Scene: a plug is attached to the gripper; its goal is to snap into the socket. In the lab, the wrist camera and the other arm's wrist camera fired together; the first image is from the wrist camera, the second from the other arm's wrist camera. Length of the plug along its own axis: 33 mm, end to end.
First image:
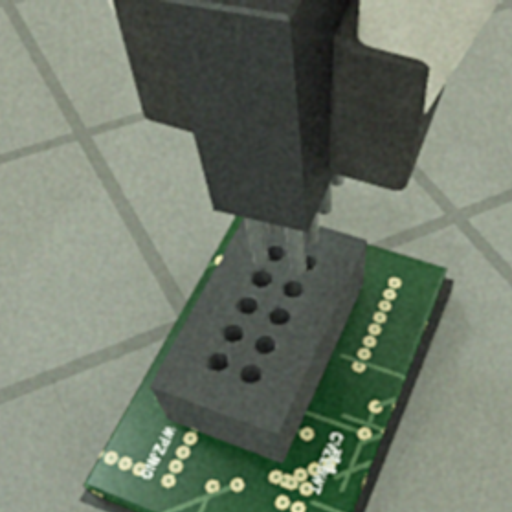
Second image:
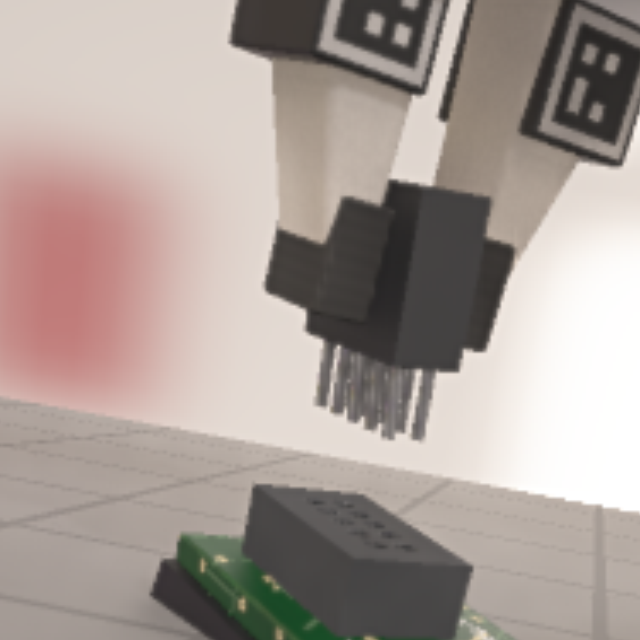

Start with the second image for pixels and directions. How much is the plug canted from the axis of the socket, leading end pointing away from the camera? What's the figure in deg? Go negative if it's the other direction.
0.6

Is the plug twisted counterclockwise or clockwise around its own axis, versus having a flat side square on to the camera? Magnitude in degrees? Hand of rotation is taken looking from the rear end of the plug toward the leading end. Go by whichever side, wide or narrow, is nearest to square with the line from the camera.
32.0° counterclockwise

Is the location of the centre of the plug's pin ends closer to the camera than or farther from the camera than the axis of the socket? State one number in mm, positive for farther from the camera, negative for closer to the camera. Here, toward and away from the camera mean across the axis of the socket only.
10

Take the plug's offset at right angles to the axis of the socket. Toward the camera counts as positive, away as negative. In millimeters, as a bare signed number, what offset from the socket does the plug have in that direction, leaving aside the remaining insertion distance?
-10

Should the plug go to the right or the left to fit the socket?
It should go to the right.

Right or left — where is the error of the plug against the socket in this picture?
Left

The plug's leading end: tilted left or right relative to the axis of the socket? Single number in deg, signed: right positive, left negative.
3.0

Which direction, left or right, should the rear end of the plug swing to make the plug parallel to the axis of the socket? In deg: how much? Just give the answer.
3.0° right

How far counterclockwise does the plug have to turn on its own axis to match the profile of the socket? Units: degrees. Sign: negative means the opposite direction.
-2.7
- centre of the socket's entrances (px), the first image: [263, 309]
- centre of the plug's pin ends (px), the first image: [306, 204]
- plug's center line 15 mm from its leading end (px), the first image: [298, 103]
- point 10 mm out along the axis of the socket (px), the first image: [257, 266]
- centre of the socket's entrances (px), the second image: [358, 522]
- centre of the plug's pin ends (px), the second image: [367, 422]
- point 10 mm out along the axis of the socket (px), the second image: [373, 456]
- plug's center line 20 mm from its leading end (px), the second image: [390, 282]
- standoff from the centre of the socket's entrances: 13 mm
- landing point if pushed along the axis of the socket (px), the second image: [349, 505]
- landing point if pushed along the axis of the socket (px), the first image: [308, 267]

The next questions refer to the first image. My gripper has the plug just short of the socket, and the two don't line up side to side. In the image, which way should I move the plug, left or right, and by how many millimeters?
Left, 7 mm

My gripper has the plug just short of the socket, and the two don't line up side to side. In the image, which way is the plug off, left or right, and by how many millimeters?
Right, 7 mm
